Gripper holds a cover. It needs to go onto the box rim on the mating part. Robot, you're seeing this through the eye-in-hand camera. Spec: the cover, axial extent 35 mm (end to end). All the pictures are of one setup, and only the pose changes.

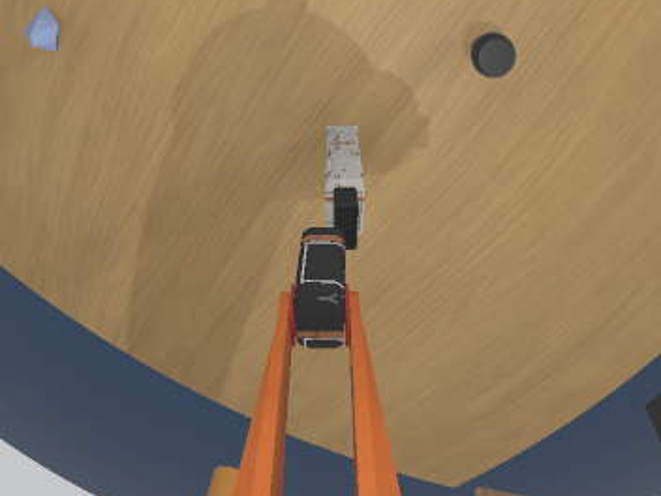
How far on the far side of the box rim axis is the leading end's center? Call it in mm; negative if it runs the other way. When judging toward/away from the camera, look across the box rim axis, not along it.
6.7
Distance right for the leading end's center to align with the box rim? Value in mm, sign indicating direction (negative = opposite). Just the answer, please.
8.8
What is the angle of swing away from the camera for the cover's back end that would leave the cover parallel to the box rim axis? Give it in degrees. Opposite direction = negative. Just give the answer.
-4.2
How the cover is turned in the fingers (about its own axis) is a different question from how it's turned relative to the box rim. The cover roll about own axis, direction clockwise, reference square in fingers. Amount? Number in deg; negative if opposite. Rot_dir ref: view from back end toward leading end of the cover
-0.1
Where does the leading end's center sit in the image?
[324, 256]
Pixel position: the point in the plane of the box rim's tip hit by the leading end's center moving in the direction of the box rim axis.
[324, 240]
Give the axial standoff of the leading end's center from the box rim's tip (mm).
10.8

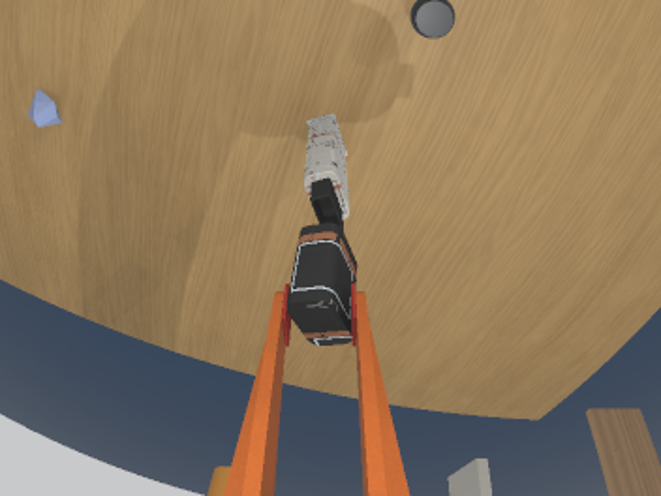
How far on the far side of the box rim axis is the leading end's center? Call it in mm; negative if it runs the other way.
-6.5
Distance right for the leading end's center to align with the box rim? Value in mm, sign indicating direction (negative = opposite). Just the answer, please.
-0.9
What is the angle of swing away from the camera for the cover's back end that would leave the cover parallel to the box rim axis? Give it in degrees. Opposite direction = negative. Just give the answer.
-9.5
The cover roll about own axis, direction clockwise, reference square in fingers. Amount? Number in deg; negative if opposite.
-17.3
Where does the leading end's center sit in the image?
[329, 249]
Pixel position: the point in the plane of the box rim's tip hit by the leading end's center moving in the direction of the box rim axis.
[329, 203]
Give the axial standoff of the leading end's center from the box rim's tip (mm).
31.4

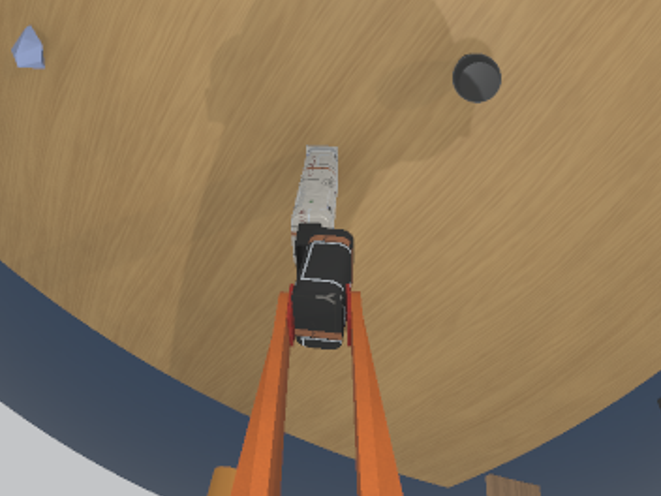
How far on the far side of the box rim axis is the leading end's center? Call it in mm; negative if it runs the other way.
-5.8
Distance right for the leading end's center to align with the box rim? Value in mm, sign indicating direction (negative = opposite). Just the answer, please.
-9.5
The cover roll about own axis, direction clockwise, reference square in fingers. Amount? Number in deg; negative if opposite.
-0.2
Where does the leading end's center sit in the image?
[332, 258]
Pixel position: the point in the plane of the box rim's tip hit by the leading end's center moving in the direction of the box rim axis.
[332, 256]
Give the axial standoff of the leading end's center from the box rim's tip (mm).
1.0

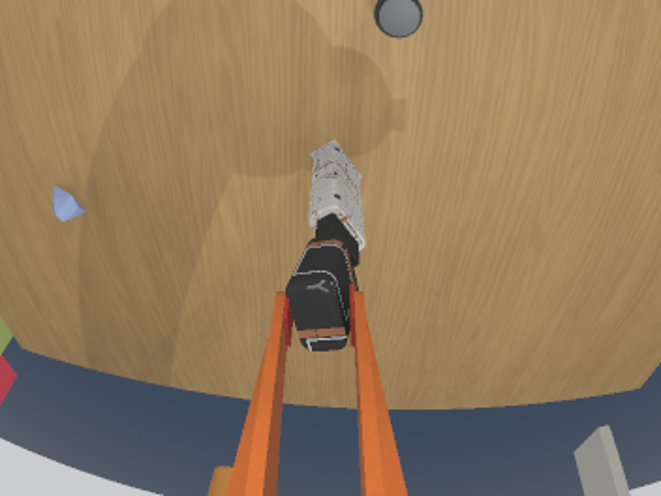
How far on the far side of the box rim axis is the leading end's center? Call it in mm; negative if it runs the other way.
-3.7
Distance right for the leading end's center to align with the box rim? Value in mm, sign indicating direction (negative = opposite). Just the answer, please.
2.0
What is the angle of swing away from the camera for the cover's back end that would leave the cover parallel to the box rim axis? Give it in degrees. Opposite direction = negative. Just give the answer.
12.0
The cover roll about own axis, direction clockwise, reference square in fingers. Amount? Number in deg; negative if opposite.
-11.9
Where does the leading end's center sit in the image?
[333, 268]
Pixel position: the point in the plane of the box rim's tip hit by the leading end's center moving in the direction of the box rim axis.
[333, 245]
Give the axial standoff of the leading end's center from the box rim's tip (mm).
14.9

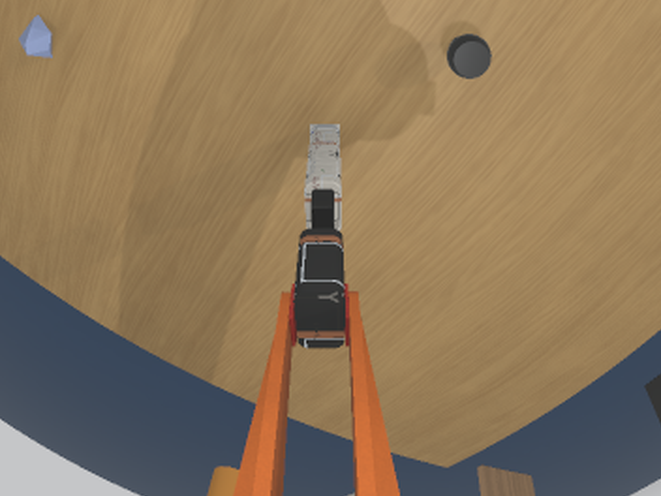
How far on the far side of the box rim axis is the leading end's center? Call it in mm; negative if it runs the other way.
0.0
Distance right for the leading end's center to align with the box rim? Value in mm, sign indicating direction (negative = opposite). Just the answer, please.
0.0
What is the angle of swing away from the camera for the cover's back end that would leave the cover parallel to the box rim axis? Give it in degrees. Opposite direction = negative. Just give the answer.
0.0
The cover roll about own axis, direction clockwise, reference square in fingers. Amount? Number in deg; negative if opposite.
0.0
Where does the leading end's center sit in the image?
[321, 257]
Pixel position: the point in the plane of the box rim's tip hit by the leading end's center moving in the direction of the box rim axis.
[322, 227]
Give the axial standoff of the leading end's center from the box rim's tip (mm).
20.8

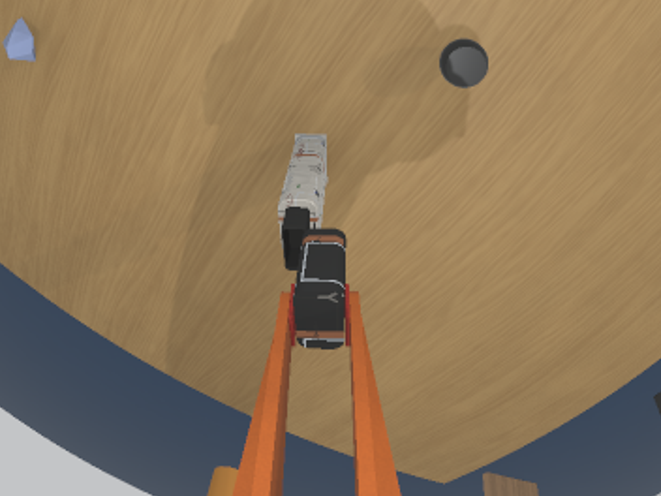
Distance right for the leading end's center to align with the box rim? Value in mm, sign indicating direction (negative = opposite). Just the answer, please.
-12.1
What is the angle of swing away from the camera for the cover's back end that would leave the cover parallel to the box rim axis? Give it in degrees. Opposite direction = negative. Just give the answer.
0.0
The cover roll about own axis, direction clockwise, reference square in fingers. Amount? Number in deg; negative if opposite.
0.0
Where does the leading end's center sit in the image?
[324, 257]
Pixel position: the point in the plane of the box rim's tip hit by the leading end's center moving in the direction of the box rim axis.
[325, 252]
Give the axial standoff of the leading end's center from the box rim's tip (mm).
3.3

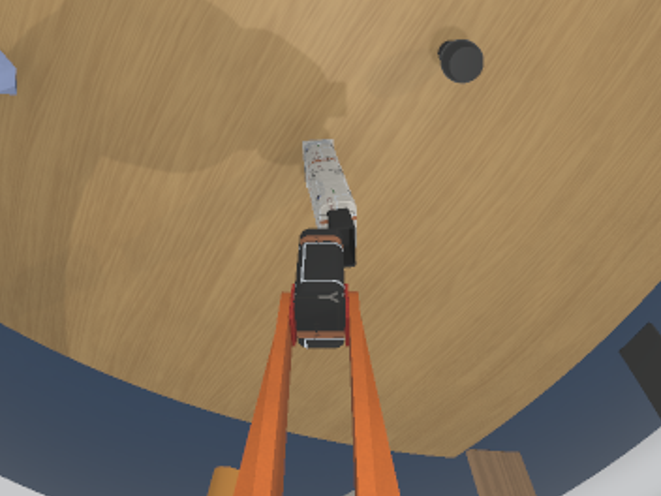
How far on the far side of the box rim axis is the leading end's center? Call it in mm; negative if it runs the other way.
-7.5
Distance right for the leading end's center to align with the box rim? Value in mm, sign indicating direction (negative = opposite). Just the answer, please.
10.0
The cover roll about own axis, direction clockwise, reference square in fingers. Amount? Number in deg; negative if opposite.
0.0
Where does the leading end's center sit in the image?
[321, 257]
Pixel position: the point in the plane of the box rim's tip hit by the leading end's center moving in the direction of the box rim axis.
[318, 240]
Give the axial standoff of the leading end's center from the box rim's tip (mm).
11.3

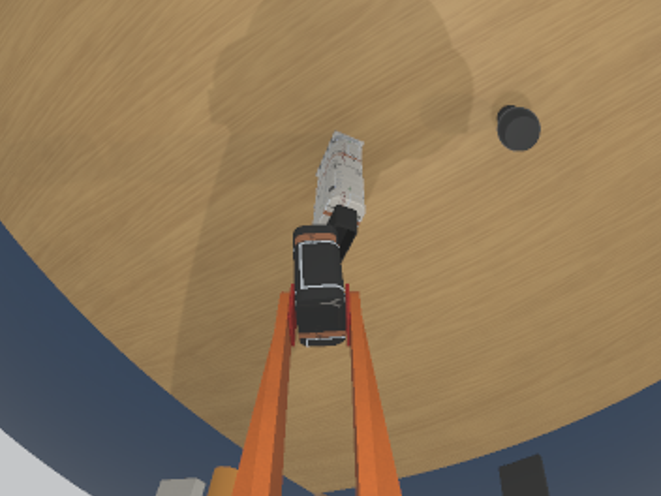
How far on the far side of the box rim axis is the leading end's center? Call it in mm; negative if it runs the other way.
-2.0
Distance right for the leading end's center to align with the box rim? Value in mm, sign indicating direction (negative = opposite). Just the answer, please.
8.3
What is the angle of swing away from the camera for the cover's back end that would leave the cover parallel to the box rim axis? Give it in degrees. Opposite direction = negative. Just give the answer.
-8.3
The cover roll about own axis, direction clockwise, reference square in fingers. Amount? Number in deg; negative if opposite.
0.2
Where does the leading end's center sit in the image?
[315, 251]
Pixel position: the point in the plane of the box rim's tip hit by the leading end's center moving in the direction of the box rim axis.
[316, 241]
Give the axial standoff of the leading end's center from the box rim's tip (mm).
6.2
